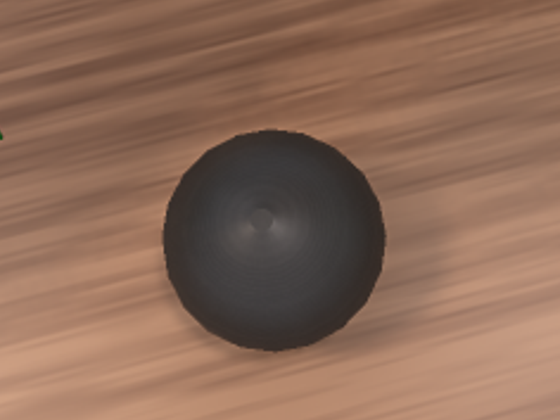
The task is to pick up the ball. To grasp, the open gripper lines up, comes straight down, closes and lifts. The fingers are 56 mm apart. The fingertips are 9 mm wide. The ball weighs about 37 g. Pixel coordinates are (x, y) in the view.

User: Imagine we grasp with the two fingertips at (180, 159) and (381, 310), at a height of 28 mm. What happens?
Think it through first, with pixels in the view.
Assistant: Way in: clear.
The fingers overlap it by 21 mm from their tips.
Width at the pads: 47 mm
Once gripped, the pads press on it about 10° from head-on.
Weight: about 37 g
Center of mass: (275, 240), 2 mm horizontally from the middle of where it's gripped
The pads can hold that.
Answer: It's held firmly, and lifts cleanly.
